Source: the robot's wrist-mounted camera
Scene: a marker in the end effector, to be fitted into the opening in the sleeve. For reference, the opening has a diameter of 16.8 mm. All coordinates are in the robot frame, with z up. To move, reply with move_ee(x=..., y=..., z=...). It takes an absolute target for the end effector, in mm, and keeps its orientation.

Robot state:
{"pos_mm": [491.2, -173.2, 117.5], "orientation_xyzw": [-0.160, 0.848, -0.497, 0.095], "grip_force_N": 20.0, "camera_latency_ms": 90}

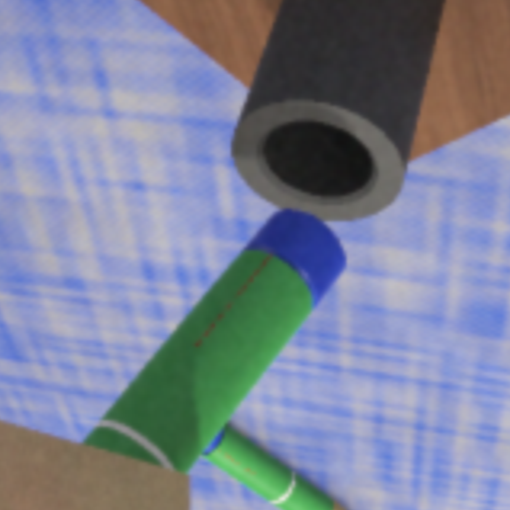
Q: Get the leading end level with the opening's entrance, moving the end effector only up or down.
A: move_ee(x=491.2, y=-173.2, z=96.9)
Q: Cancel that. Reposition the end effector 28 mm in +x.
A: move_ee(x=519.2, y=-173.2, z=117.5)
